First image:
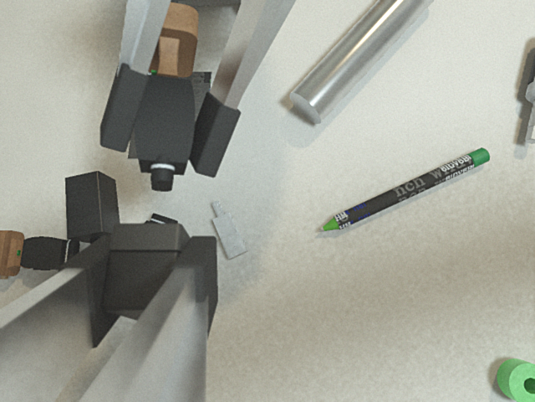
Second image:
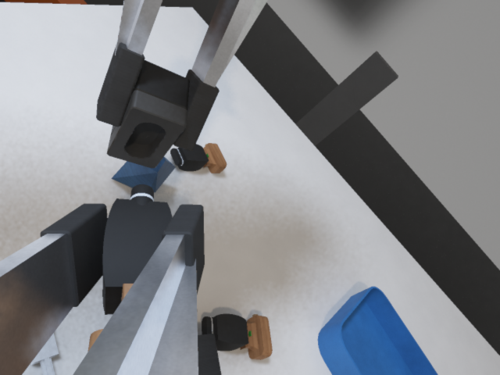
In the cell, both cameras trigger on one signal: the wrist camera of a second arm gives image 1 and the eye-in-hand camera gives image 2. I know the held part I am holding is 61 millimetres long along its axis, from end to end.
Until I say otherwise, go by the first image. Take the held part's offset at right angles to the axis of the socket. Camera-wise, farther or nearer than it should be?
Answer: Farther
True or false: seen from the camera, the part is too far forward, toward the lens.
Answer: False
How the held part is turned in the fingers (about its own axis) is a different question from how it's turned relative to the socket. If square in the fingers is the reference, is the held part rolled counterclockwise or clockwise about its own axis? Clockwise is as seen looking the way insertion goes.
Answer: clockwise
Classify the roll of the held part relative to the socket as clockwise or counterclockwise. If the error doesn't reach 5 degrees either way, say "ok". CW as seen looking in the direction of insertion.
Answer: counterclockwise
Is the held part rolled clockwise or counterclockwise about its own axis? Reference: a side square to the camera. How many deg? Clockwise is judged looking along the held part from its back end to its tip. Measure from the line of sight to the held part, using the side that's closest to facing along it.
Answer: 0 degrees
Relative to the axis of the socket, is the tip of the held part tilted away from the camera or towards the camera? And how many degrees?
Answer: away, 12 degrees
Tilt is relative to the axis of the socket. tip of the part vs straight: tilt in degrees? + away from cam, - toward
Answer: +12°
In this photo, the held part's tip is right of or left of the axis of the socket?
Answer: left
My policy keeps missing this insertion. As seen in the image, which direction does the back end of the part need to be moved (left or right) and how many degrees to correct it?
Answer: Right, 3 degrees
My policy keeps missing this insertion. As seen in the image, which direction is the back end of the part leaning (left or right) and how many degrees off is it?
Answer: Left, 3 degrees
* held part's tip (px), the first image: (161, 186)
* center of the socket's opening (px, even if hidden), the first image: (161, 239)
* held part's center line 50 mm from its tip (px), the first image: (168, 58)
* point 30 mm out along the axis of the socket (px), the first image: (170, 157)
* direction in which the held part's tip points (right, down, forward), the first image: [0.00, 0.98, -0.18]
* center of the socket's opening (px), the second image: (144, 141)
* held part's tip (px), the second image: (141, 202)
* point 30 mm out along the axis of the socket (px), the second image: (133, 214)
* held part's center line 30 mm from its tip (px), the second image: (135, 277)
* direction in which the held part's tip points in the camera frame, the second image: [-0.14, -0.75, 0.64]
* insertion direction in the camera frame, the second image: [-0.02, -0.86, 0.50]
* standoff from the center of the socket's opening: 21.5 mm
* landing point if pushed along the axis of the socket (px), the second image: (148, 153)
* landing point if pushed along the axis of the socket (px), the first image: (155, 244)
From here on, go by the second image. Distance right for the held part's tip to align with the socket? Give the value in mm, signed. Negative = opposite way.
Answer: -2.0
